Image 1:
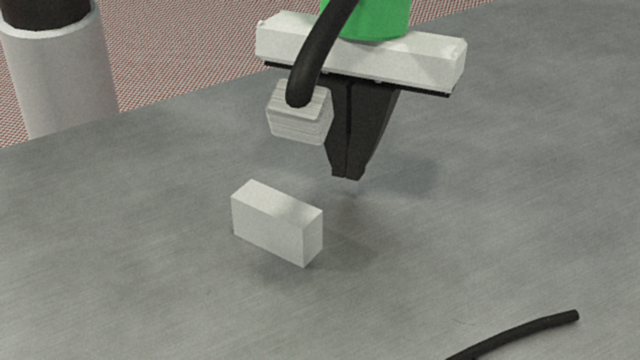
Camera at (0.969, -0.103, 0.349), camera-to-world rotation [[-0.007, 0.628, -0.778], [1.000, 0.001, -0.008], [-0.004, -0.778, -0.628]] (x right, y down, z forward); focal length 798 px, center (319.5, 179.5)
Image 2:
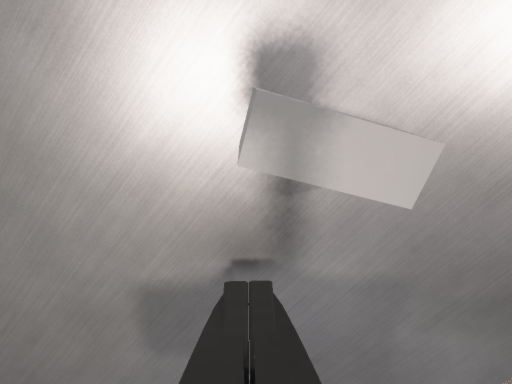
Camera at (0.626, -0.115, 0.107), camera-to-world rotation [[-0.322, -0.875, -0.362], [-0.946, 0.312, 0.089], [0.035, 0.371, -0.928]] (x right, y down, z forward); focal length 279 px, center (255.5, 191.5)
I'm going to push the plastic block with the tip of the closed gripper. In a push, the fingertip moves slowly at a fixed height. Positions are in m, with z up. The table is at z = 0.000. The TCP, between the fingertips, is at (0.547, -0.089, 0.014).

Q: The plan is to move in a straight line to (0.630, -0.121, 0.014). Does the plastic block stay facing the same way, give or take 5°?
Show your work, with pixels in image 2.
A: The push goes from (248, 292) to (257, 59).
In image 2, it goes mostly up.
The center of mass is at (326, 143).
The push's line passes left of the center of mass.
Pushing up, left of the center of mass, turns it clockwise.
Answer: No.

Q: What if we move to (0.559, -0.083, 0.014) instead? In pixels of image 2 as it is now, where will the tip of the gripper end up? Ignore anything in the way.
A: (226, 275)

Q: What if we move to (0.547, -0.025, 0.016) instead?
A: (109, 337)

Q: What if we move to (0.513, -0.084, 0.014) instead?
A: (264, 350)

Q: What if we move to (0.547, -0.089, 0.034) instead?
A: (248, 332)

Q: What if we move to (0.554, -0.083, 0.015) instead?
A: (229, 285)
